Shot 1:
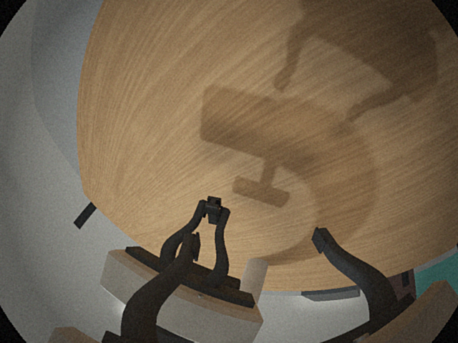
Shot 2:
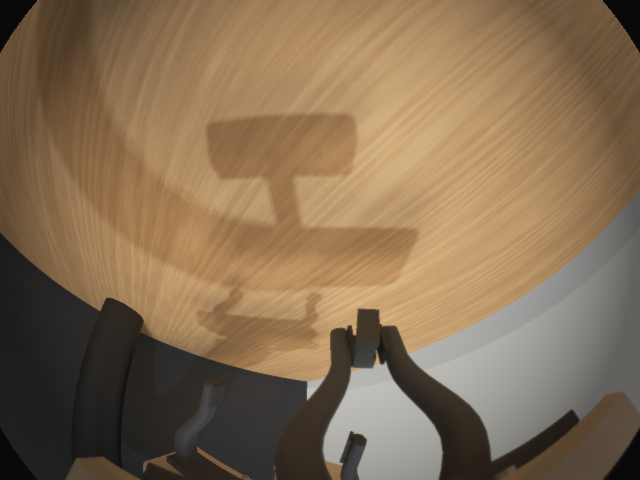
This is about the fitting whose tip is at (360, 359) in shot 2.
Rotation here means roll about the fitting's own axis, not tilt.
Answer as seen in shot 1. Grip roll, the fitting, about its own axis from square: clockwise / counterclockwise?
counterclockwise

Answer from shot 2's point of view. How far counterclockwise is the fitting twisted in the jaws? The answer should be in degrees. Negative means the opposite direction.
-9

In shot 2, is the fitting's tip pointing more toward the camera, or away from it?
away

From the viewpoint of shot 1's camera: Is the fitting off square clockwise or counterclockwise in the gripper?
counterclockwise
